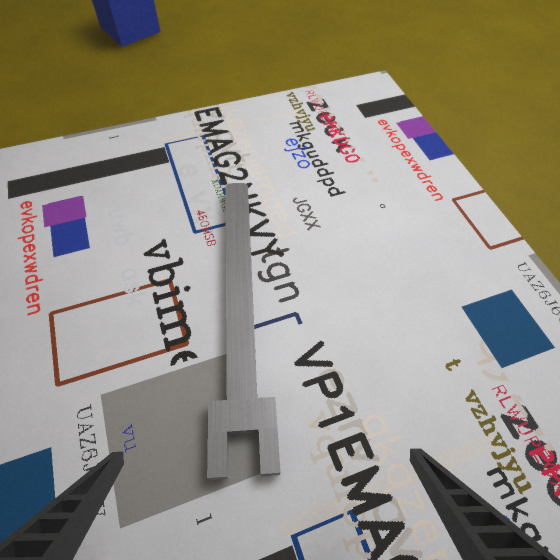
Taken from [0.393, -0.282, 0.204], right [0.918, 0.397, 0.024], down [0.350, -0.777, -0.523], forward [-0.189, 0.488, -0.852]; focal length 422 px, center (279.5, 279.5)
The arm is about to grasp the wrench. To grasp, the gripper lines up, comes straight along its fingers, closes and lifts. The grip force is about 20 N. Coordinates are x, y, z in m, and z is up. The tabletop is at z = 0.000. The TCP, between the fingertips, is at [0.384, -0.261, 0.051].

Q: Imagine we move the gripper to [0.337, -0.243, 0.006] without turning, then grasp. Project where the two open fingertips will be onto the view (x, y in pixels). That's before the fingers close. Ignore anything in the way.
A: [88, 393] and [295, 391]

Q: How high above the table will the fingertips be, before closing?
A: 0.006 m

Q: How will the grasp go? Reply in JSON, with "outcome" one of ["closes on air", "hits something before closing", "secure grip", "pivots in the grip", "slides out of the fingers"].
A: {"outcome": "secure grip"}

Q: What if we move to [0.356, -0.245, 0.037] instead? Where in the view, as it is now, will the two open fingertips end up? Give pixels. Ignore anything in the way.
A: [96, 394] and [341, 392]

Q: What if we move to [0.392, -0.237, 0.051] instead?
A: [181, 402] and [447, 400]
